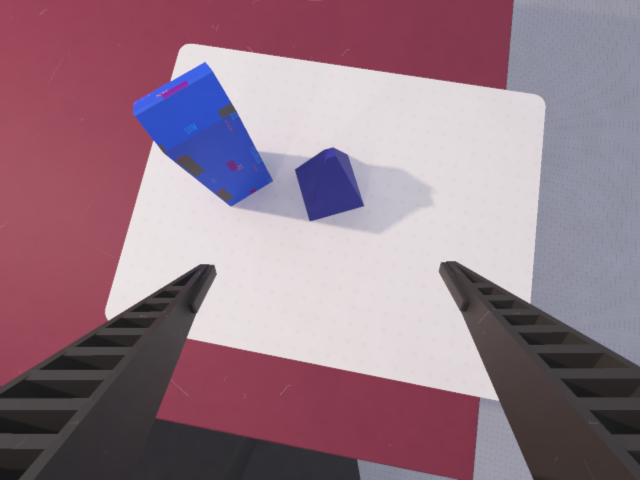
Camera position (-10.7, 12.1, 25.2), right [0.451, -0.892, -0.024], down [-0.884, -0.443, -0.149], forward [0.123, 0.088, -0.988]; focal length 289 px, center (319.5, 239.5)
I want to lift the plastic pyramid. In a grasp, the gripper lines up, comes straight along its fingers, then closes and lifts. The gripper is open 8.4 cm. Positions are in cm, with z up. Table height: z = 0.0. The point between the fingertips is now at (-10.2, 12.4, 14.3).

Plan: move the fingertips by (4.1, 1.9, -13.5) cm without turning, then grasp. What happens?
The fingers miss it, and close on air.
